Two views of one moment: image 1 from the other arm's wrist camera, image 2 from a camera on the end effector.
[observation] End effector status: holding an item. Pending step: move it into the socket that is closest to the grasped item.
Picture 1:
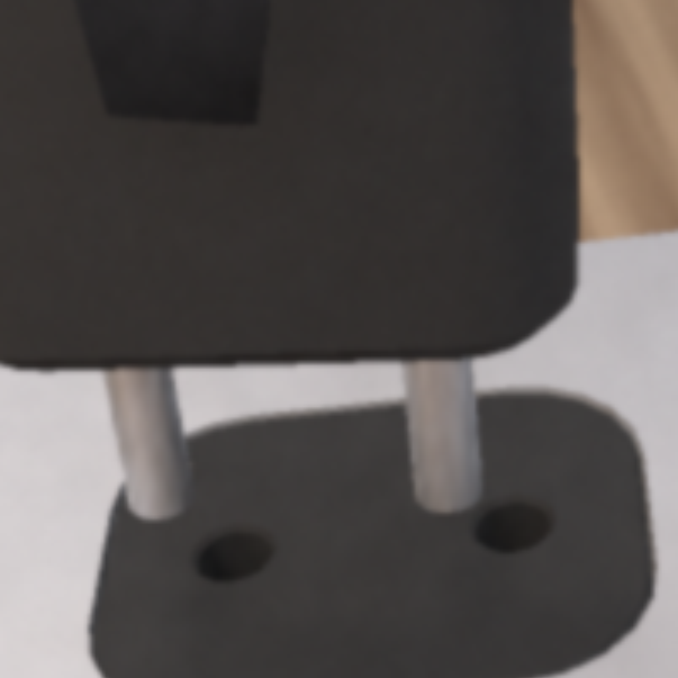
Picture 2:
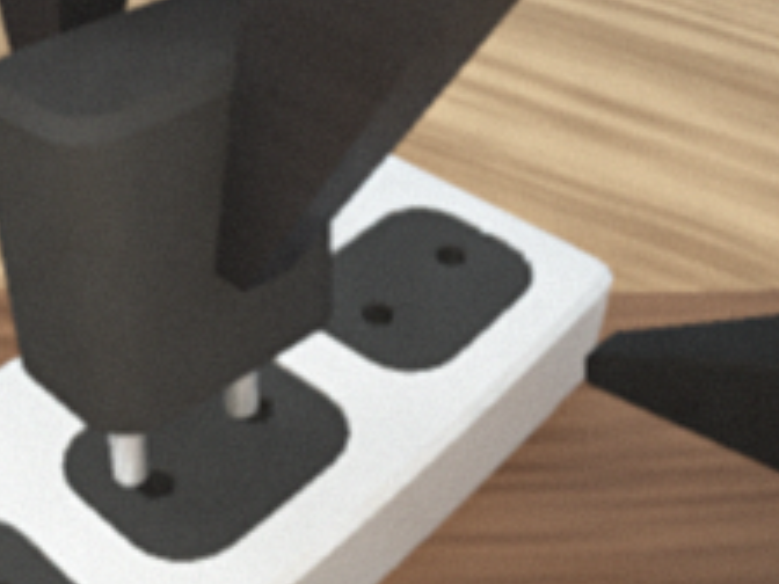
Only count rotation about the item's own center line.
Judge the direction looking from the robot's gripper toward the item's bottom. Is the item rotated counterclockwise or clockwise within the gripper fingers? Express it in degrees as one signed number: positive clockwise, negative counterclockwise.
4

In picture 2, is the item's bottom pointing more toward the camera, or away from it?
Away

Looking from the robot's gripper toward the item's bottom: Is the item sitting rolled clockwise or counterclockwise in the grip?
Clockwise
